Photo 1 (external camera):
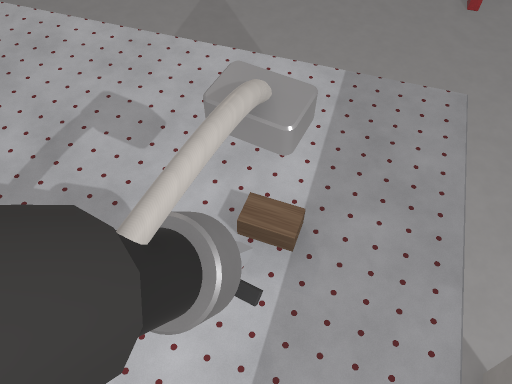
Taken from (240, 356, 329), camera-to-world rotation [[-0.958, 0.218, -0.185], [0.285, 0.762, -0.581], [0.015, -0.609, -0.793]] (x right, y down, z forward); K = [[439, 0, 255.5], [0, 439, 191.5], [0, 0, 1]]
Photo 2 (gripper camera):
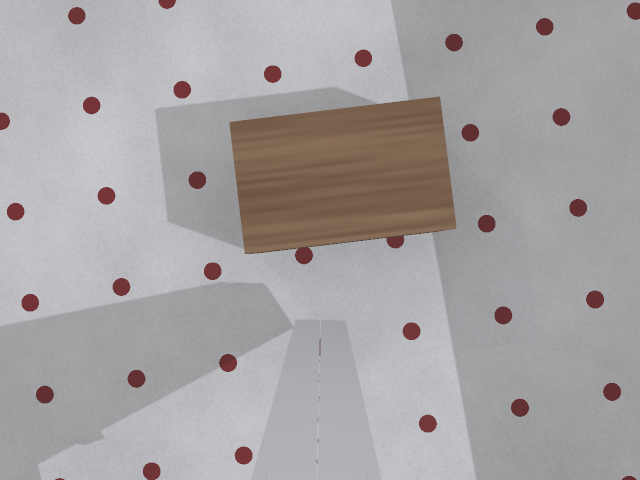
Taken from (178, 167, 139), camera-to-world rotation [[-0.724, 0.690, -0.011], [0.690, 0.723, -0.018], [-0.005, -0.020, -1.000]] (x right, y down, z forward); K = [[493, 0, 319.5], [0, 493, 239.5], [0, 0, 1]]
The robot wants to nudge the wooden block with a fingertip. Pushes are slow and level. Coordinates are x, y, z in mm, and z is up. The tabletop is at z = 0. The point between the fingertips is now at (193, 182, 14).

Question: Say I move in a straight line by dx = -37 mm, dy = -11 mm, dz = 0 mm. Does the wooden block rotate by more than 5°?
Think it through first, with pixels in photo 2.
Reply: The push goes from (320, 332) to (394, 200).
In photo 2, it goes mostly up.
The center of mass is at (340, 181).
The push's line passes right of the center of mass.
Pushing up, right of the center of mass, turns it counterclockwise.
Answer: Yes

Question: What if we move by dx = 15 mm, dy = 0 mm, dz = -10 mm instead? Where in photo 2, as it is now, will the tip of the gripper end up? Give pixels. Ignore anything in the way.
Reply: (280, 363)
